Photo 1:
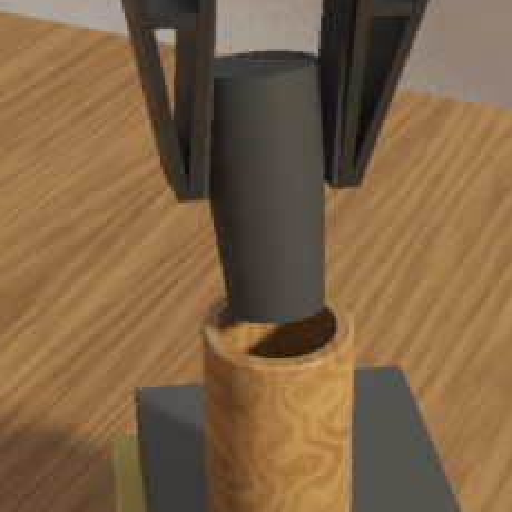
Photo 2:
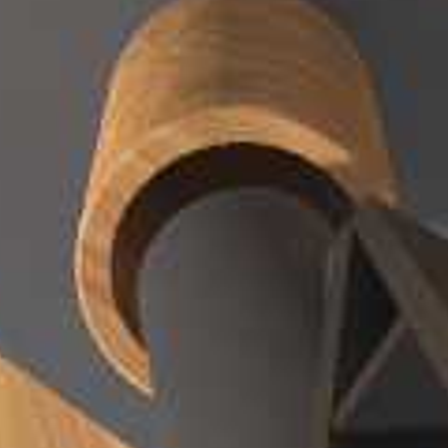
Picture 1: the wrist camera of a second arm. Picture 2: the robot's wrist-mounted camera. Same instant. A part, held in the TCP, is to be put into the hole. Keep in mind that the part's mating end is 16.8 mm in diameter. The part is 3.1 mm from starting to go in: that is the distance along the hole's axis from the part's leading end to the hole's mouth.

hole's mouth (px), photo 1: (277, 323)
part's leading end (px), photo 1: (276, 305)
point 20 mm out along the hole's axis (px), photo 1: (275, 203)
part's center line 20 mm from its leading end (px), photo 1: (265, 173)
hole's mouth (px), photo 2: (241, 268)
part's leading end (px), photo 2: (242, 284)
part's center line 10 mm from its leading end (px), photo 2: (274, 354)
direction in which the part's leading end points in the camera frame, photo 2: [-0.23, -0.35, 0.91]
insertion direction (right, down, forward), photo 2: [-0.03, -0.26, 0.97]
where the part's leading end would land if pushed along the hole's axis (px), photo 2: (242, 269)
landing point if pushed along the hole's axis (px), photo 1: (276, 323)
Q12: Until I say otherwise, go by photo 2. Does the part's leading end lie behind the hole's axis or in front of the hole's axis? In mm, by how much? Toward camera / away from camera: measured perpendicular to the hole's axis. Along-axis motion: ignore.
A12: 0 mm
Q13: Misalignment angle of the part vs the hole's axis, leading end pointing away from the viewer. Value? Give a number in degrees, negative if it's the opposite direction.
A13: -6
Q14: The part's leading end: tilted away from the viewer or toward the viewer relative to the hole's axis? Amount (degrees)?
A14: 6 degrees toward
